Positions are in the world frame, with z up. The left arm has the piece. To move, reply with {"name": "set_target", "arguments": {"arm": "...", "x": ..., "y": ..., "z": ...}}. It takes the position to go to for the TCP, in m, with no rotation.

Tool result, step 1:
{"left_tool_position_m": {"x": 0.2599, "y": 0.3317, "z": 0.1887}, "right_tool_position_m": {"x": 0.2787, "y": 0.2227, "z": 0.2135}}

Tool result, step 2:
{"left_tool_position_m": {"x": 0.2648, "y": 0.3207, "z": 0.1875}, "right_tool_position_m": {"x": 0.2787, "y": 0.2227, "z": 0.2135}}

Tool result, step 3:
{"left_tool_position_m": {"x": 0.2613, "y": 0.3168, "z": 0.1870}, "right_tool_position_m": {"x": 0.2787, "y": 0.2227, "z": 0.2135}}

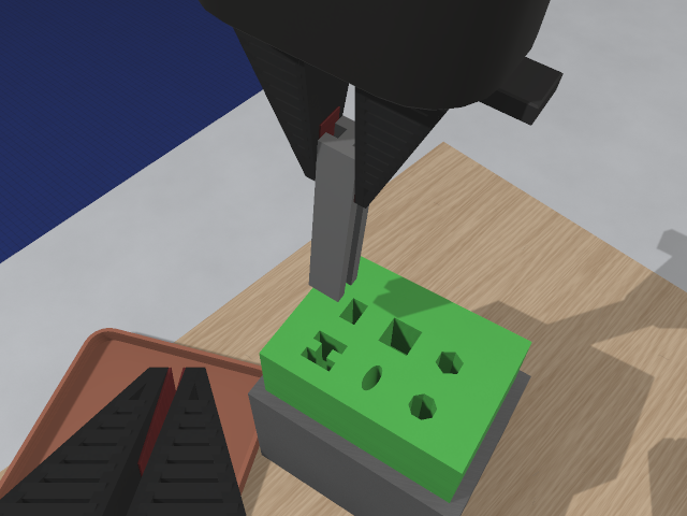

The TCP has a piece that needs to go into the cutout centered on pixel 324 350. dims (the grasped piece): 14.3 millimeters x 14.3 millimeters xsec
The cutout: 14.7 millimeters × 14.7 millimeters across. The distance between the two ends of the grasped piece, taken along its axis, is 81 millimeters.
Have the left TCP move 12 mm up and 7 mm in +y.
{"name": "set_target", "arguments": {"arm": "left", "x": 0.2613, "y": 0.3238, "z": 0.1990}}
